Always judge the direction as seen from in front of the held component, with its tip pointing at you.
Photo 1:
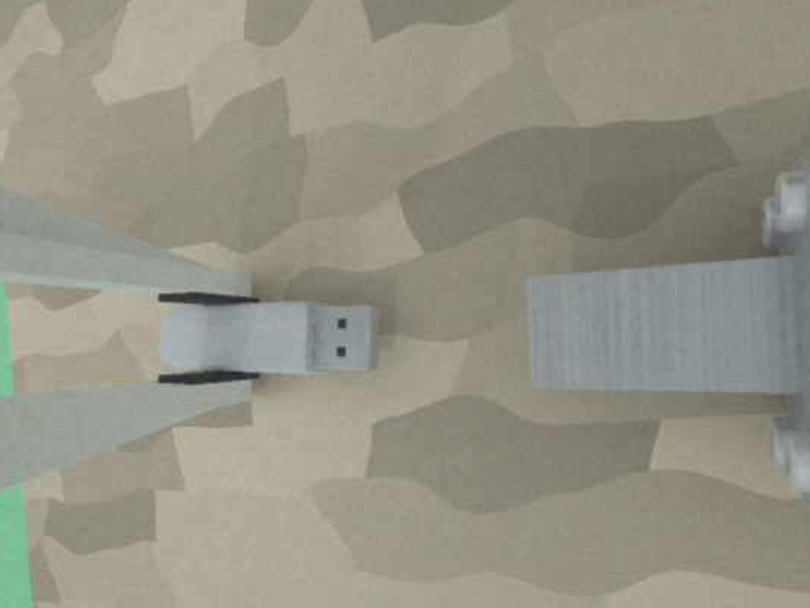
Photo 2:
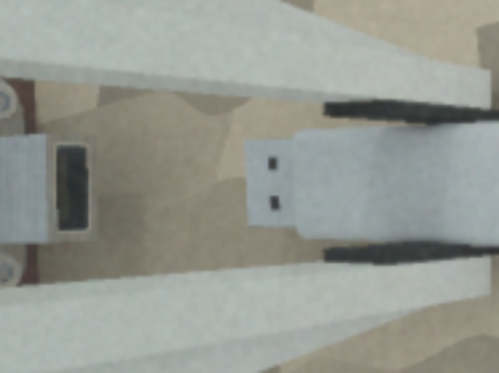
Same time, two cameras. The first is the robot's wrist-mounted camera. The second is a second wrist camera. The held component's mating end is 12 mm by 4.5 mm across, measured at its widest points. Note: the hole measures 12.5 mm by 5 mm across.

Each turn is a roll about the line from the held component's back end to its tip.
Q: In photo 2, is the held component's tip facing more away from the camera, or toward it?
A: away
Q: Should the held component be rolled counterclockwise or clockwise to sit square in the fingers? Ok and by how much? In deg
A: 3 degrees counterclockwise
